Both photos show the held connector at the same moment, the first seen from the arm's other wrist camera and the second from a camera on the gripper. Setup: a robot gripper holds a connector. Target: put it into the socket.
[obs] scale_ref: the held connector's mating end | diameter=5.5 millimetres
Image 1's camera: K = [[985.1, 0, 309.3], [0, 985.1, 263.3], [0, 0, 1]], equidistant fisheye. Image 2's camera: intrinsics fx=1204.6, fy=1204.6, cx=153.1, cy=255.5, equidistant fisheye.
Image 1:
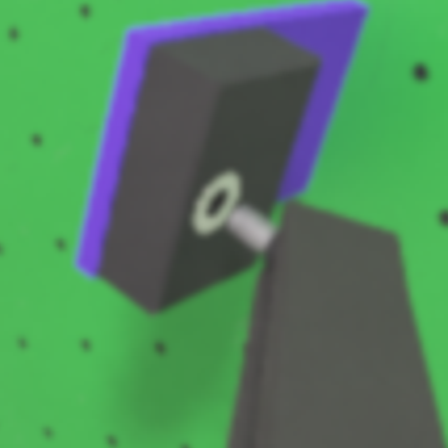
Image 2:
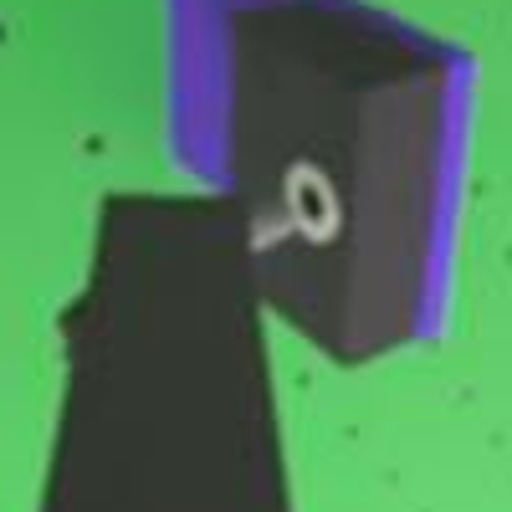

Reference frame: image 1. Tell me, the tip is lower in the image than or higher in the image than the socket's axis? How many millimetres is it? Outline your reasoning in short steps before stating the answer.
Tip at (236, 216), socket at (217, 203)
Gap along the axis ≈ 4.8 mm
Pushed straight in, it lands at (216, 204)
Its miss has a component of 0.9 px down in the image
Scale that way ≈ 5.51 px/mm
Offset = 0.9 / 5.51 = 0.2 mm
Answer: lower, 0.2 mm
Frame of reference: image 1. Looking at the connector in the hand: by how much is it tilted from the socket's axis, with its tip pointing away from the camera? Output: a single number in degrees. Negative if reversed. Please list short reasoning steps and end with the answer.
Tip at (236, 216)
10 mm back along its center line: (275, 244)
If it were straight, that would be at (279, 244)
The difference has a component of 3.1 px toward the camera
At about 2.3 px/mm, that's 3.1 / 2.3 = 1.3 mm
Its rear end leans asin(1.3 / 10) = 7° that way, so its tip points away from the camera
Answer: +7
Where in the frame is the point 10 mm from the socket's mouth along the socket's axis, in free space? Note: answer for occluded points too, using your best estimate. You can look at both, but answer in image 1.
(259, 230)
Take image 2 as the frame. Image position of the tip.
(286, 212)
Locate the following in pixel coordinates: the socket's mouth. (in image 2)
(311, 202)
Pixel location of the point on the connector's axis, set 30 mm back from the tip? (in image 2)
(128, 299)
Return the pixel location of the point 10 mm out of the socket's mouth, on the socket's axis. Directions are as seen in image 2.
(257, 222)
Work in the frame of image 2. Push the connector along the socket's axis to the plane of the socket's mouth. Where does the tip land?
(312, 203)
